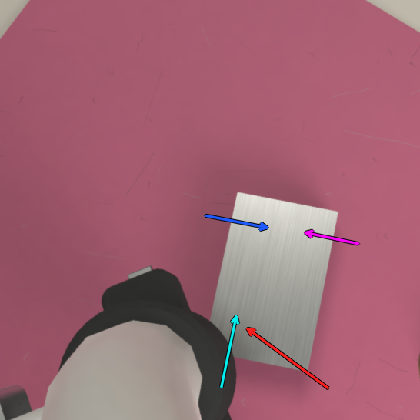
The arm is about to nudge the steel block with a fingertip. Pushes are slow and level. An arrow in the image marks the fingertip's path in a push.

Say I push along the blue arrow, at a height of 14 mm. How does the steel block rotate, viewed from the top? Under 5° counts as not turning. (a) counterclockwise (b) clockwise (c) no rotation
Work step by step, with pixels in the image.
The push goes from (205, 215) to (266, 227).
In the image, it goes mostly right.
The center of mass is at (272, 282).
The push's line passes above the center of mass.
Pushing right, above the center of mass, turns it clockwise.
Answer: b
